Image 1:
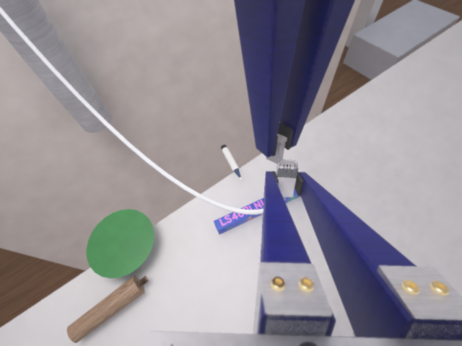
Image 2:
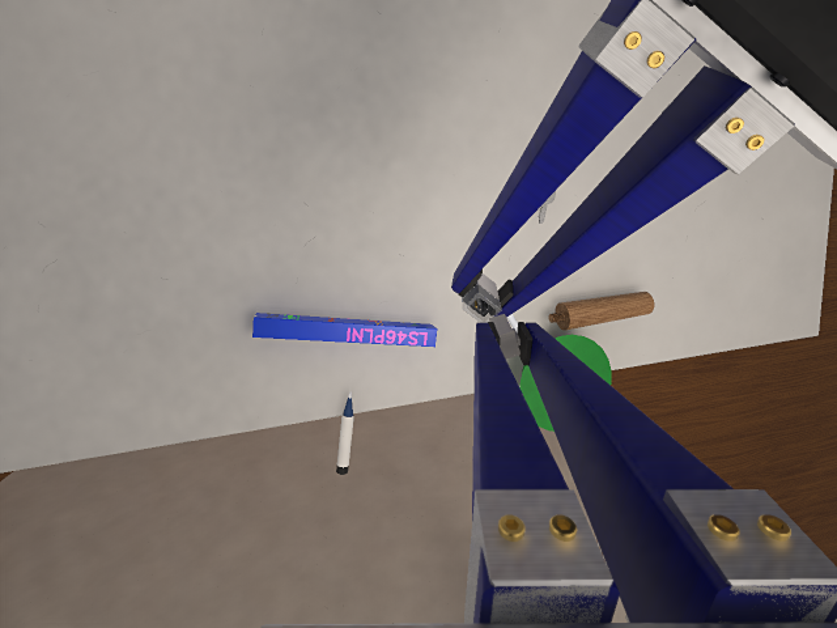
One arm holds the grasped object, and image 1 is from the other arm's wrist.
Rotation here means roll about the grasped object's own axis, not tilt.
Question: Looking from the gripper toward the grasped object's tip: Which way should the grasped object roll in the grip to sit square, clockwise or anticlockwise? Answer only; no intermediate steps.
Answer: Clockwise

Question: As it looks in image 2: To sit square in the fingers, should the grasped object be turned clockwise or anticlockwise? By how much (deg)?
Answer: Clockwise, 19°

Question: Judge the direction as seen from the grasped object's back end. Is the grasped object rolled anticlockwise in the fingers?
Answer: Yes
